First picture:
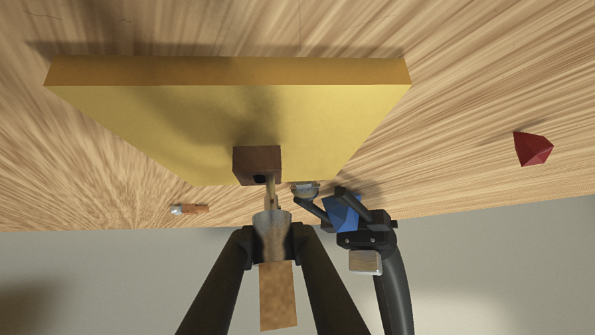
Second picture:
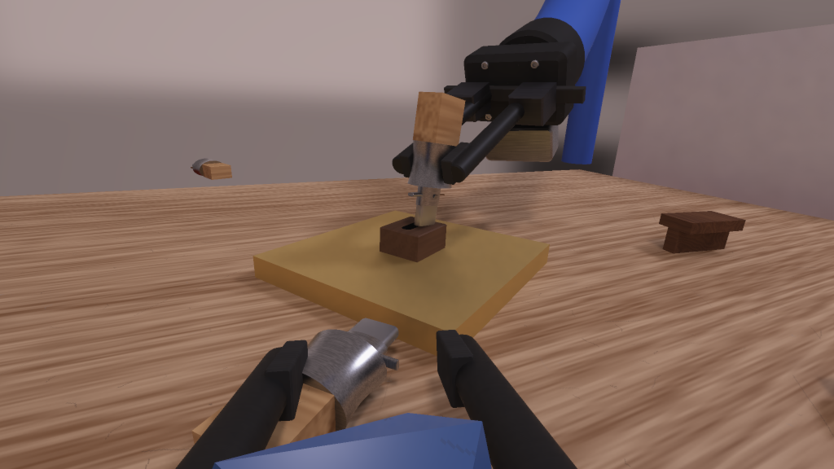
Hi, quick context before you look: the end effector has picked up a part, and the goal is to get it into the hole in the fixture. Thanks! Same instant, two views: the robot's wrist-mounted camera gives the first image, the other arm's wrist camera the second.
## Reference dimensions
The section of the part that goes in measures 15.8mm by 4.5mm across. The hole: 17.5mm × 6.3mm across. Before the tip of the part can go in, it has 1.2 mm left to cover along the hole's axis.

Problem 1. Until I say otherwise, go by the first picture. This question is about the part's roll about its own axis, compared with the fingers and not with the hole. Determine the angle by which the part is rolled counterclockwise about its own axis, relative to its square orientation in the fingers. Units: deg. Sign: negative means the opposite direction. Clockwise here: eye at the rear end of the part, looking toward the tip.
-3
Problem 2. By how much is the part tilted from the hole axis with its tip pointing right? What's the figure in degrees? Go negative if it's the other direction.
-1
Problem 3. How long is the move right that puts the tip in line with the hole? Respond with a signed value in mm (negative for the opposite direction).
-5.6
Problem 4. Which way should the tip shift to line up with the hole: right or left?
left
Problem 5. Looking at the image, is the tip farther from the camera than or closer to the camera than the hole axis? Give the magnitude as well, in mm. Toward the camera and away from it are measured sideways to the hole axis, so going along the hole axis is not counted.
2.0 mm closer
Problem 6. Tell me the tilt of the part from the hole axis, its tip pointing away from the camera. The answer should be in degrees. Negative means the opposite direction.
8
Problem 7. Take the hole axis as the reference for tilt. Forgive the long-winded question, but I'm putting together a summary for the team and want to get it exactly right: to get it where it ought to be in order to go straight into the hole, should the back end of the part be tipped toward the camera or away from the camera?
Away
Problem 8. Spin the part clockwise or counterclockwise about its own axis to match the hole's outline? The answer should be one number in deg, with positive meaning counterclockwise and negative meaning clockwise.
3
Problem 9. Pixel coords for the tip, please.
(269, 179)
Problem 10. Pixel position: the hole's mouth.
(259, 179)
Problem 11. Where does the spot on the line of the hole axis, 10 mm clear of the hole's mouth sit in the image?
(260, 196)
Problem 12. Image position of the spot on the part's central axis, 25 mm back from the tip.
(272, 225)
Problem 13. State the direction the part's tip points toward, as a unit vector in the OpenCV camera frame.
[-0.11, -0.89, 0.45]
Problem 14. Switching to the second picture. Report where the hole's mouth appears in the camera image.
(413, 225)
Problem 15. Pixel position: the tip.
(424, 224)
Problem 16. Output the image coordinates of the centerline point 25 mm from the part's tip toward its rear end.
(431, 177)
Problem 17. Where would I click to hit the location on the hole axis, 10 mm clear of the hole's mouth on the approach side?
(414, 207)
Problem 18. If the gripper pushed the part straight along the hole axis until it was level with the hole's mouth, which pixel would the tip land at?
(424, 226)
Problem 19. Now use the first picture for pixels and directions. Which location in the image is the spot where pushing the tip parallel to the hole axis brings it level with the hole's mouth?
(269, 177)
